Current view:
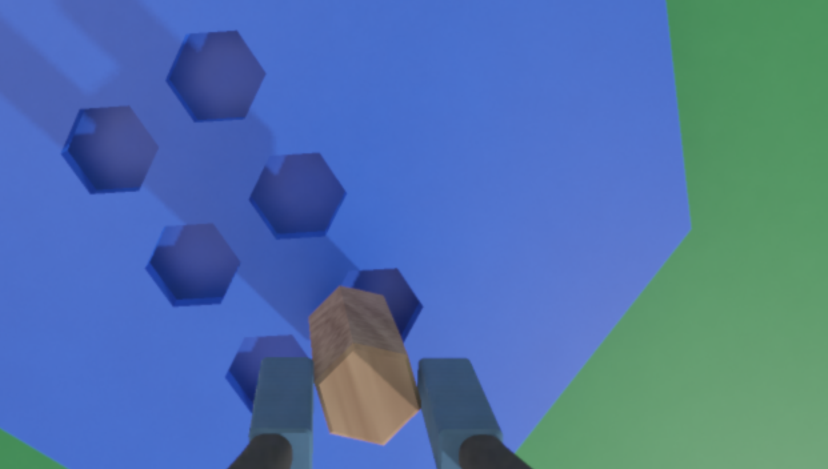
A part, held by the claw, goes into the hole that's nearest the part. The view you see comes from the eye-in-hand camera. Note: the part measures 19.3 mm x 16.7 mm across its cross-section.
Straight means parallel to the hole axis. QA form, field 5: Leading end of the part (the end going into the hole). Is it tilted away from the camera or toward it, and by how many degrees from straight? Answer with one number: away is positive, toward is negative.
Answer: 2°
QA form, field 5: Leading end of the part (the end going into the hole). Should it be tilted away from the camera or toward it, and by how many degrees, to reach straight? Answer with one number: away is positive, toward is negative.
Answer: -2°
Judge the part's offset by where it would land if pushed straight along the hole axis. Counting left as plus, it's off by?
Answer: 5.6 mm
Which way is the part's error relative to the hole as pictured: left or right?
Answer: Left
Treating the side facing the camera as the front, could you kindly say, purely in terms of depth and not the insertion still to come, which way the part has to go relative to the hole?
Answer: Toward the front
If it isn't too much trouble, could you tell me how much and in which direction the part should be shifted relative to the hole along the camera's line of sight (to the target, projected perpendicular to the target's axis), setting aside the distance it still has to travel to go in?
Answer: 2.3 mm toward the camera
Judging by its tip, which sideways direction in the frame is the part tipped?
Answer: Left
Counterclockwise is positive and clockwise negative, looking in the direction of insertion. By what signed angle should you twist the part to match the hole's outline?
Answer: +18°
